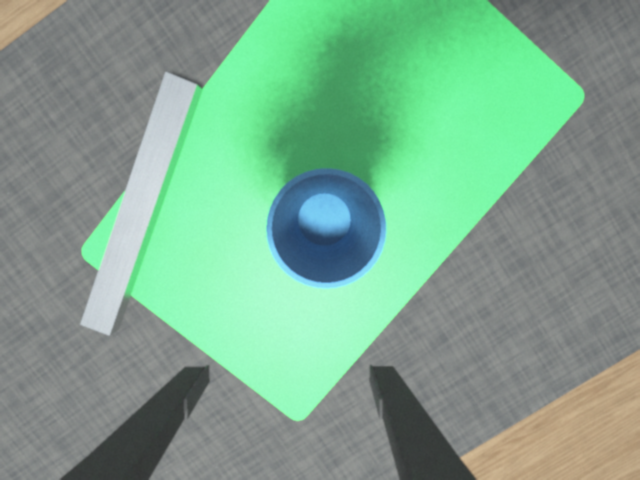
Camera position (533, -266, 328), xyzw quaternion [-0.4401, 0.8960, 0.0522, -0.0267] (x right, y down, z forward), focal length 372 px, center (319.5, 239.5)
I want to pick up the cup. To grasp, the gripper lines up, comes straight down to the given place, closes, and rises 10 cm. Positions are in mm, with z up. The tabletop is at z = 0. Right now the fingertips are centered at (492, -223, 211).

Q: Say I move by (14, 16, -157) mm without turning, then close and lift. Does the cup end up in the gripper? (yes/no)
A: no
